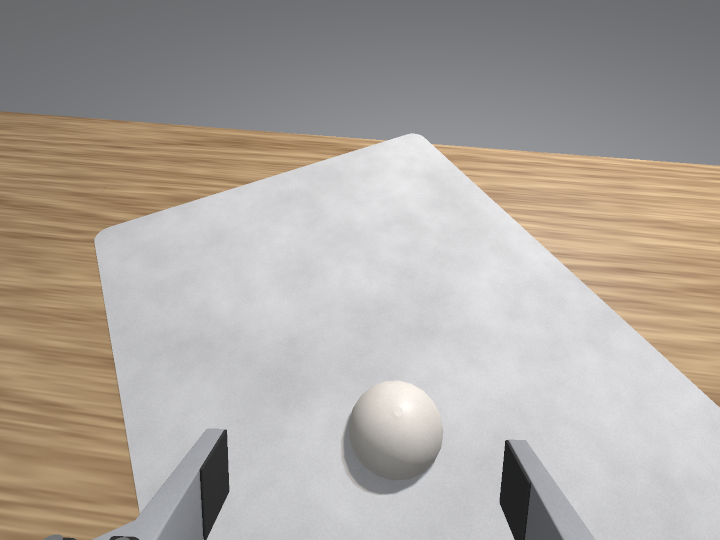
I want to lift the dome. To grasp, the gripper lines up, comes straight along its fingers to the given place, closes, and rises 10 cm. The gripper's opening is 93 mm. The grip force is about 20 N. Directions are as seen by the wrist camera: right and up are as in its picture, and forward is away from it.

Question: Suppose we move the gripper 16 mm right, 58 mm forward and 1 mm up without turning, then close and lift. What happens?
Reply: It slips out of the fingers as they lift.

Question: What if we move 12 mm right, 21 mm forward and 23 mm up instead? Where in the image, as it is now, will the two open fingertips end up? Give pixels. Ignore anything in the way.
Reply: (276, 376) and (515, 385)

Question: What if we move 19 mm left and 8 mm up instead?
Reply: (173, 436) and (446, 446)
